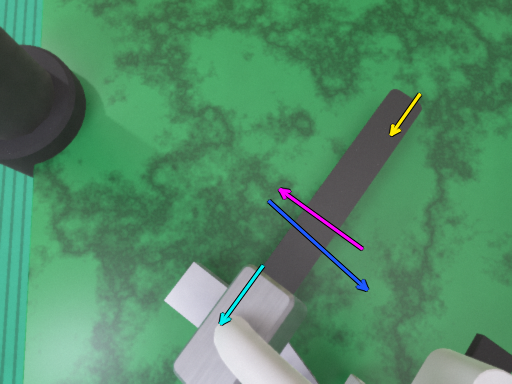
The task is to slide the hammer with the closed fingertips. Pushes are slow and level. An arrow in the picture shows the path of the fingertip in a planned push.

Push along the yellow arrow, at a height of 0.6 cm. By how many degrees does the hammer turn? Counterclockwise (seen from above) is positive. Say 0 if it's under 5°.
0
